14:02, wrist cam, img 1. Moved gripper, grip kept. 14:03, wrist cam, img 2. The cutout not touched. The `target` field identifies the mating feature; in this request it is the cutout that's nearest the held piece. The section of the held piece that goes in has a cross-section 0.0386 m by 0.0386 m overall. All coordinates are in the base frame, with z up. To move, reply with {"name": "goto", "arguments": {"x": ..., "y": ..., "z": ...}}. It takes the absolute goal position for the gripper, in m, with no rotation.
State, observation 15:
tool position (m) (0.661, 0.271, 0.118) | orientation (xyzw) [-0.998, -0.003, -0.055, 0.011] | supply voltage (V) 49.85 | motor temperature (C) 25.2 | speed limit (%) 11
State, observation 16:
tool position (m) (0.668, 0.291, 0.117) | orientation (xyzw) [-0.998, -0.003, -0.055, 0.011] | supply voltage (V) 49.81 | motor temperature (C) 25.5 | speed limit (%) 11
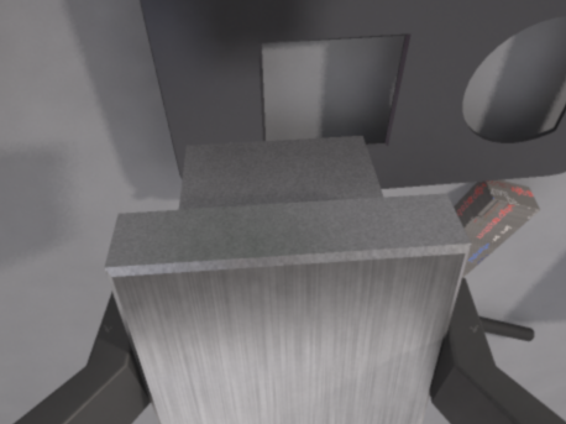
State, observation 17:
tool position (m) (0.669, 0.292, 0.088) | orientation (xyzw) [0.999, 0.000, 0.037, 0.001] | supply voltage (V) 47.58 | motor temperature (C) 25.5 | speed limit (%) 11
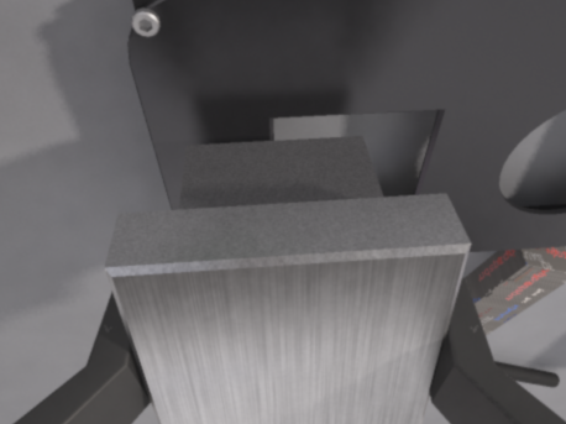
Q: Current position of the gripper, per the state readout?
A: (0.669, 0.292, 0.088)
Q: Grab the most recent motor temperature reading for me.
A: 25.5 C
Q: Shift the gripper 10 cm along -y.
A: {"name": "goto", "arguments": {"x": 0.669, "y": 0.192, "z": 0.088}}
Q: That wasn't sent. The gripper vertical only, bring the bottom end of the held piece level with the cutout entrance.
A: {"name": "goto", "arguments": {"x": 0.669, "y": 0.292, "z": 0.076}}
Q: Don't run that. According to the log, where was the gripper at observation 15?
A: (0.661, 0.271, 0.118)
